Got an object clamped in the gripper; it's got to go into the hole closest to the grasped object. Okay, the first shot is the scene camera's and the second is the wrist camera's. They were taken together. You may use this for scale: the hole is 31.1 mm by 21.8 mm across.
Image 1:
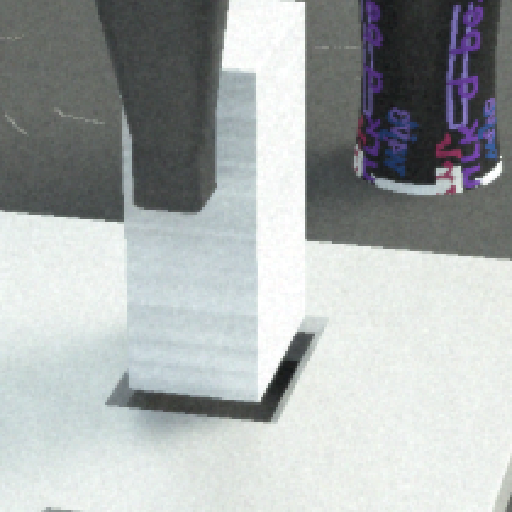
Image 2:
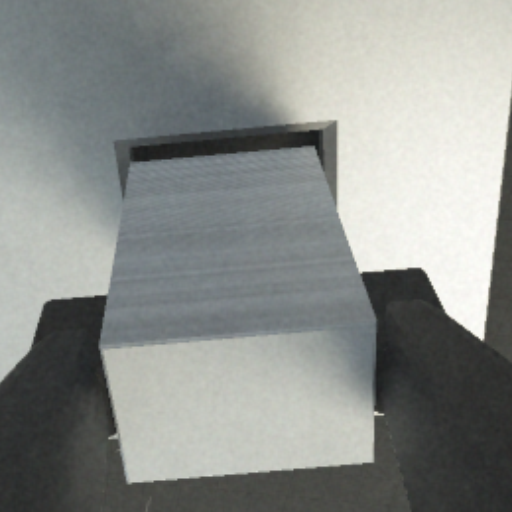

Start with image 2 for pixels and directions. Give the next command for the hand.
Move the object 0.8 mm right. Then slide it straight in.
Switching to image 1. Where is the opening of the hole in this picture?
x=221, y=359
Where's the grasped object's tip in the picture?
x=219, y=352
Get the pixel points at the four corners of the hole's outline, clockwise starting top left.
x=179, y=307, x=315, y=321, x=266, y=415, x=121, y=400
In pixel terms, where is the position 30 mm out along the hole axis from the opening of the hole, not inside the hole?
x=219, y=176
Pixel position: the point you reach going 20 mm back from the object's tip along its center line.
x=217, y=231
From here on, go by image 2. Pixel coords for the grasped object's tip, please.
x=227, y=211
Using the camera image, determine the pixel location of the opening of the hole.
x=231, y=206
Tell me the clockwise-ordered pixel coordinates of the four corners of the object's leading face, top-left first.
x=130, y=161, x=313, y=145, x=316, y=256, x=147, y=271
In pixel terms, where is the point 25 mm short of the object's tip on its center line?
x=233, y=287
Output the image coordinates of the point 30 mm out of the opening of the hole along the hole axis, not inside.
x=242, y=299
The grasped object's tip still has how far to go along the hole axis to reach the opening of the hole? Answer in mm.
1.6 mm
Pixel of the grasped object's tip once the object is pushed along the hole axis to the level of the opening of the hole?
x=226, y=206
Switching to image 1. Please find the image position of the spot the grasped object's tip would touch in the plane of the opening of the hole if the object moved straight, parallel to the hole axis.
x=219, y=362
